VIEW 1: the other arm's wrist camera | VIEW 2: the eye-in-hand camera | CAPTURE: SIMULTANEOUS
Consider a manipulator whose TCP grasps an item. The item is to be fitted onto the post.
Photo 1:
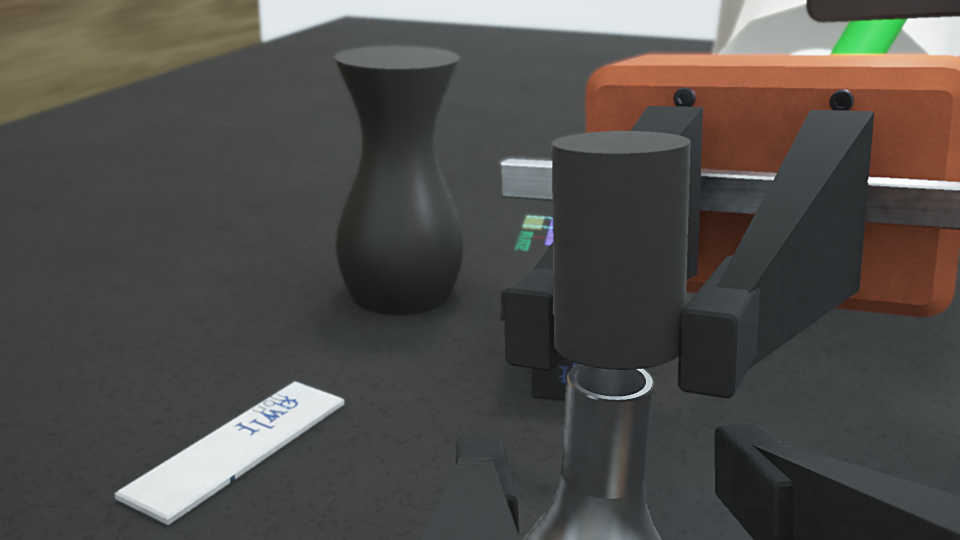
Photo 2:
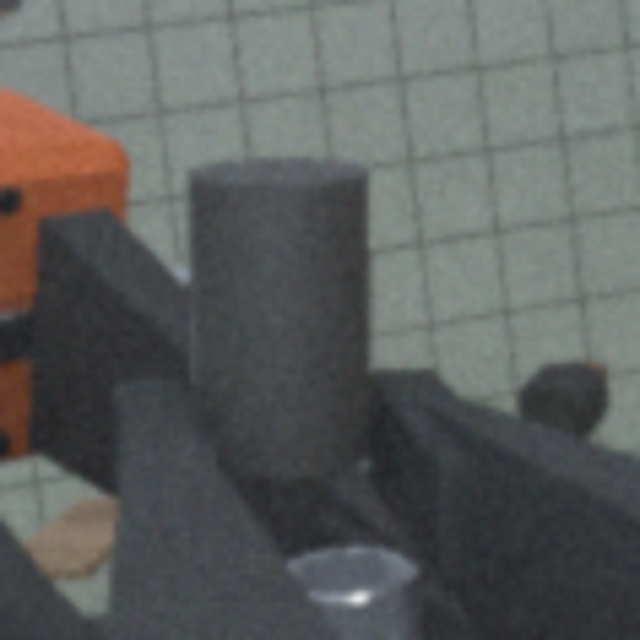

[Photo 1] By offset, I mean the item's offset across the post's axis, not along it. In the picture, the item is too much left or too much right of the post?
Too much right
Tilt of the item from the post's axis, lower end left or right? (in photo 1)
right
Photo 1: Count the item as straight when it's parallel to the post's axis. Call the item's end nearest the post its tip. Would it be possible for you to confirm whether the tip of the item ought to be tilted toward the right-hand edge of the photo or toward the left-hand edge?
It ought to be tilted toward the left-hand edge.
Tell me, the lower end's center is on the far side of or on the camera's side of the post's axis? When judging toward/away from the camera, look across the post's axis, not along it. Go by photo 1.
camera's side
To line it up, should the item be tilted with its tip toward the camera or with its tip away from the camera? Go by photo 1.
Tilt it 6° with its tip away from the camera.
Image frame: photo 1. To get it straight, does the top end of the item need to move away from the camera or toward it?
Toward
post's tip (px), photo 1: (610, 378)
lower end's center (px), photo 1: (618, 345)
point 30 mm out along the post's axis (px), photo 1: (625, 190)
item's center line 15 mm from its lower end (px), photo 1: (619, 241)
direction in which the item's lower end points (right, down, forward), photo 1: [0.03, 0.96, 0.29]
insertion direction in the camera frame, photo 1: [-0.02, 0.92, 0.39]
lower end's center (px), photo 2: (281, 450)
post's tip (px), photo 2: (344, 572)
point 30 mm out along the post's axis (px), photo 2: (305, 263)
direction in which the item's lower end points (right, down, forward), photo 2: [0.03, 0.99, 0.11]
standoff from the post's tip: 10 mm
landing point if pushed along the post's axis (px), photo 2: (294, 548)
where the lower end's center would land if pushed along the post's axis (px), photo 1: (613, 408)
